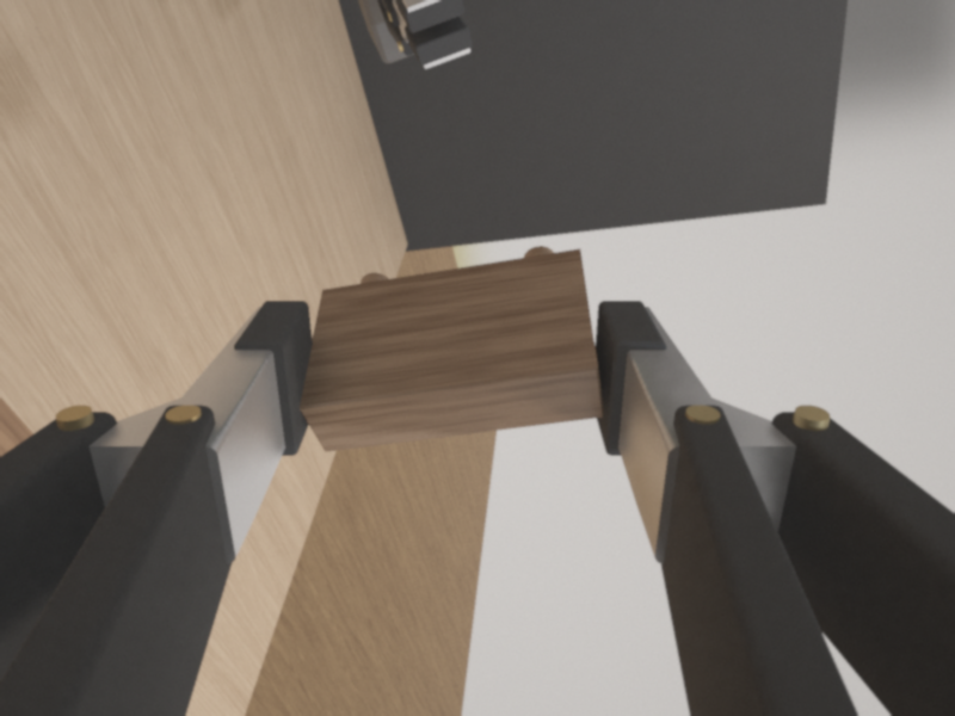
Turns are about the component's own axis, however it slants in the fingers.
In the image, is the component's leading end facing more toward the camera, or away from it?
away
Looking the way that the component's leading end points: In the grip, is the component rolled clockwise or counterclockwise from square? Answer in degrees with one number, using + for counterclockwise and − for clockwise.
11.7
